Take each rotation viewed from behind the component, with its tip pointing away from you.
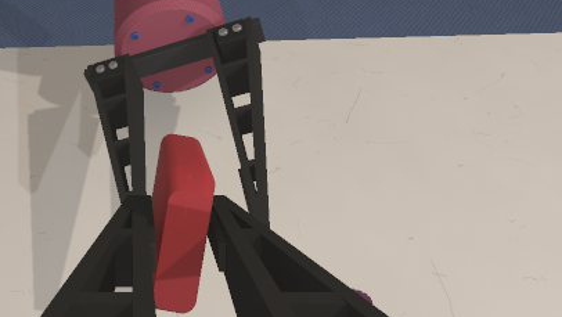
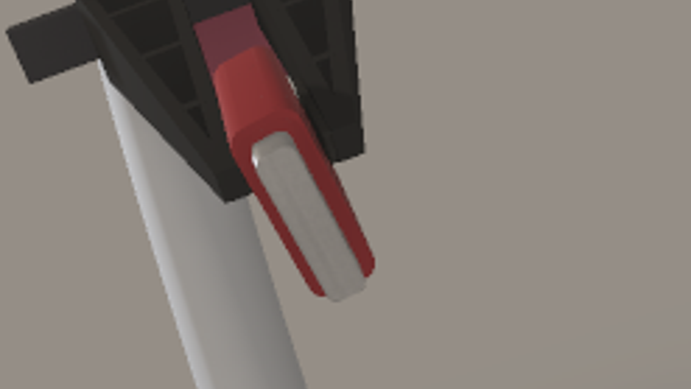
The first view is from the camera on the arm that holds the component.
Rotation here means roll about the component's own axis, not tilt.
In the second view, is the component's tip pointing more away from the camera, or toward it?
Toward

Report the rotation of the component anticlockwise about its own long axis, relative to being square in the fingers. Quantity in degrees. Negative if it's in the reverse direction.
-9
